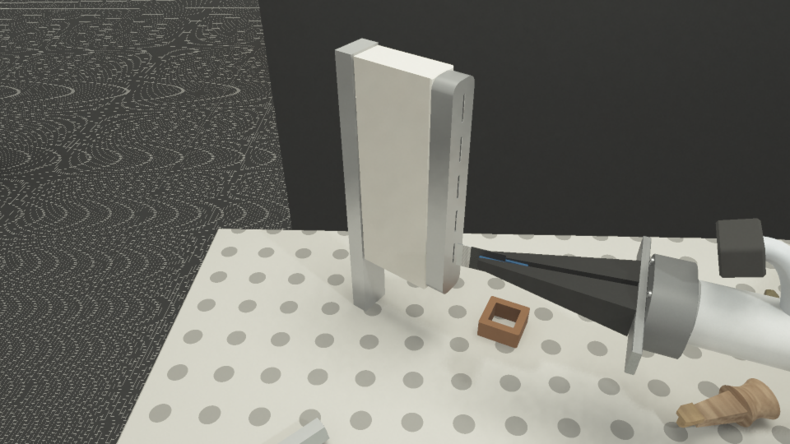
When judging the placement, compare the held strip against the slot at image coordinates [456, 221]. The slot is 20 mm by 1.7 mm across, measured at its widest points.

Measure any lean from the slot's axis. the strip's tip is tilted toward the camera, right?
yes

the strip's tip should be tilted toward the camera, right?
no

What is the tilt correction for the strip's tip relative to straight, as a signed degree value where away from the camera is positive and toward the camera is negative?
+12°

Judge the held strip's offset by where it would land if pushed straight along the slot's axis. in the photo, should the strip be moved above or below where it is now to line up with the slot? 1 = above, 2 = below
1

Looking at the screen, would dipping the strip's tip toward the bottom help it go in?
No

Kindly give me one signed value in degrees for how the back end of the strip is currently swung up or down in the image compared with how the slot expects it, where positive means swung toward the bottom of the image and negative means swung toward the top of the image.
-10°

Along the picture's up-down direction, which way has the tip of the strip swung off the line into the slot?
Downward

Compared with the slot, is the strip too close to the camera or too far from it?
Too close
